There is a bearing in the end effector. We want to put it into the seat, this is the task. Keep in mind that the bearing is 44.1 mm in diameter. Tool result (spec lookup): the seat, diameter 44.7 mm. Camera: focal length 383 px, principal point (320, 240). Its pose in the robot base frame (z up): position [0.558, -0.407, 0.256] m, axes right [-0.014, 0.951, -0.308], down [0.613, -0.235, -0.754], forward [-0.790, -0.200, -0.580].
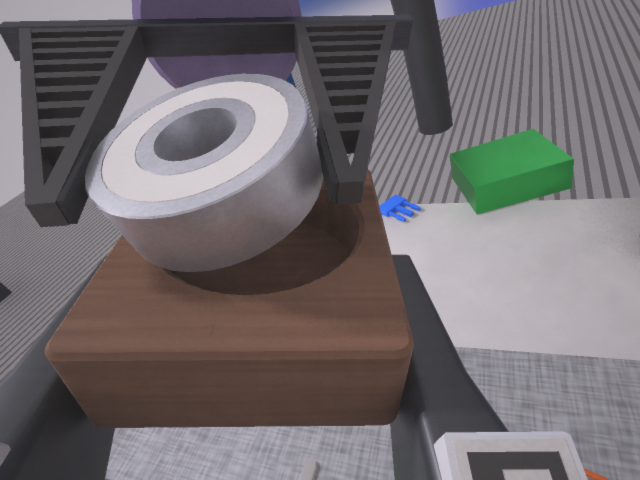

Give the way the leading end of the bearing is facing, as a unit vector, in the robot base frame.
[-0.21, -0.11, -0.97]
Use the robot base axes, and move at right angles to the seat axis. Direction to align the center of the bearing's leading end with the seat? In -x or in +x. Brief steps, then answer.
Move right ≈ 6.8 mm, along [-0.24, 0.92, -0.30]
Move away from the camera ≈ -4.0 mm, along [-0.97, -0.23, 0.06]
x: 6.8 × -0.24 + -4.0 × -0.97 = 2.2 mm
Answer: +x
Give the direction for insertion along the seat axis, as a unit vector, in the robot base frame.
[0.02, -0.31, -0.95]
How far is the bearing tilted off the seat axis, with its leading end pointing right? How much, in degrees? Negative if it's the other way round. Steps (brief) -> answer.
Leading end at (225, 189)
10 mm back along its center line: (205, 153)
If it were straight, that would be at (217, 146)
The difference has a component of 12.5 px left
At about 5.08 px/mm, that's 12.5 / 5.08 = 2.5 mm
Its rear end leans asin(2.5 / 10) = 14° that way, so its leading end points right
Answer: 14
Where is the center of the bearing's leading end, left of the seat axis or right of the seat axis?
Left
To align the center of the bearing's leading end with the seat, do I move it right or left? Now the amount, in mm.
Right, 6.8 mm
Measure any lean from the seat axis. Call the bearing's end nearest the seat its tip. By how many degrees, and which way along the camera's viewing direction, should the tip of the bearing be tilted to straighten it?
10° toward the camera
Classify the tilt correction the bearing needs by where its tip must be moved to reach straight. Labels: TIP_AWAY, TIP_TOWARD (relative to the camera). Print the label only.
TIP_TOWARD
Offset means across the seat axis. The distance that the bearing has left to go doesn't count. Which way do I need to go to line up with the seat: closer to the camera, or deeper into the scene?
Closer to the camera.
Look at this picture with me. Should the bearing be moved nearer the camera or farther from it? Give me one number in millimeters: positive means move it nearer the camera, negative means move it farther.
+4.0 mm
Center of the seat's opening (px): (260, 220)
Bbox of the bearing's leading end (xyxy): [129, 129, 322, 271]
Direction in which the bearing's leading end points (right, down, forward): [0.20, 0.63, 0.75]
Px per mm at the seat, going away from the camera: 2.5
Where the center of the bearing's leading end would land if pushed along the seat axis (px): (229, 215)
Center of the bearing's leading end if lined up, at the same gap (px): (257, 195)
